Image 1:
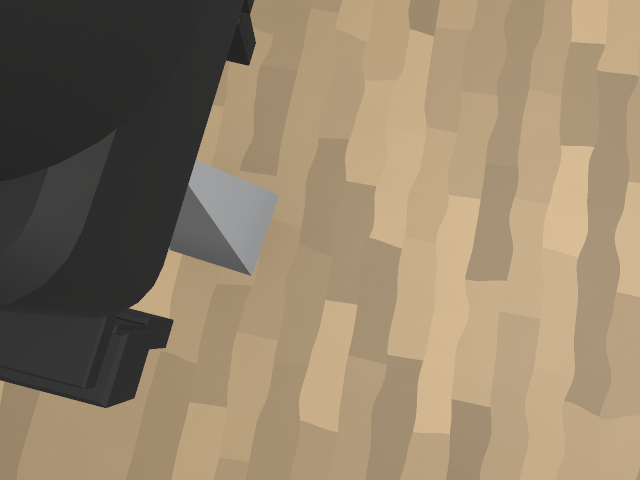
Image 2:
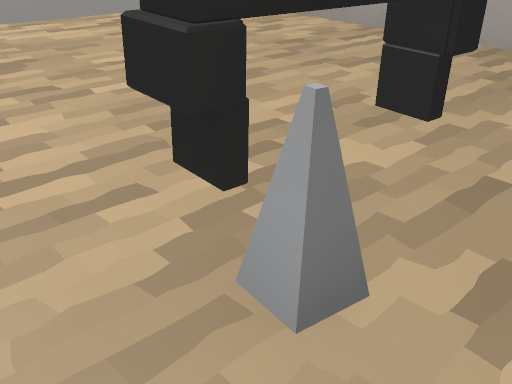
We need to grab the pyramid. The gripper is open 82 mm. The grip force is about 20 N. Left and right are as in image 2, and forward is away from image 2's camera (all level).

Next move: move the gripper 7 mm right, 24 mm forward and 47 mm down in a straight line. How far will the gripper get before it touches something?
About 30 mm
